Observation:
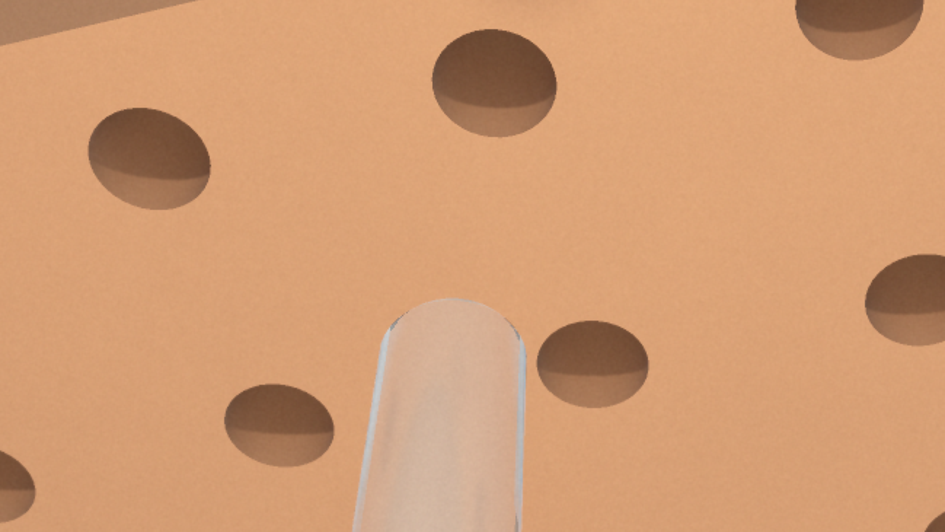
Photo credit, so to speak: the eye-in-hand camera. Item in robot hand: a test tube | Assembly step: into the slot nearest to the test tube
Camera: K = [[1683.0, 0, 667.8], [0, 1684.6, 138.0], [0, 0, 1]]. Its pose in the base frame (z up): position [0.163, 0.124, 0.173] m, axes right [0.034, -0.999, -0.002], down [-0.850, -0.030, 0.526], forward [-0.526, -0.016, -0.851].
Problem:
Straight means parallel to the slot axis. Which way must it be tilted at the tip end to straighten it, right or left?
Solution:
right

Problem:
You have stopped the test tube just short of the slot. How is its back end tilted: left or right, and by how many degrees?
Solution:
Right, 2.8°

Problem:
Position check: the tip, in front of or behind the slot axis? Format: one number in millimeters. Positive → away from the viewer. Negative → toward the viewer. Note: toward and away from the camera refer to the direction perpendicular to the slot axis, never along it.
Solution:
2.3

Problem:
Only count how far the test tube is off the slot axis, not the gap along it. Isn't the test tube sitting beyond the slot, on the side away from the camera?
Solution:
Yes

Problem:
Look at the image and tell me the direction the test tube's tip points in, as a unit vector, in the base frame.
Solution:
[-0.02, 0.05, -1.00]

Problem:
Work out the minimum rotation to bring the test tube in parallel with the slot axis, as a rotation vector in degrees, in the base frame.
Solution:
[-3, -1, 0]

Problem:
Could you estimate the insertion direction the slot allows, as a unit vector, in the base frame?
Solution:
[0.00, 0.00, -1.00]

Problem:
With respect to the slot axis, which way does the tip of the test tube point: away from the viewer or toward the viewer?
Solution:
Away

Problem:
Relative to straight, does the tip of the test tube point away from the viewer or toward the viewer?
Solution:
away

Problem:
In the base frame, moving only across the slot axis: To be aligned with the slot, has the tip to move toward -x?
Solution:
No
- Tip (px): (453, 351)
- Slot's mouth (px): (494, 84)
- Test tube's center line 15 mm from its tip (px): (441, 490)
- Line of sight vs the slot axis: 30.4°
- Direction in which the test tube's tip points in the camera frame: [-0.05, -0.51, 0.86]
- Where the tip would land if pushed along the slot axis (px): (496, 106)
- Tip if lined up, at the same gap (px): (450, 327)
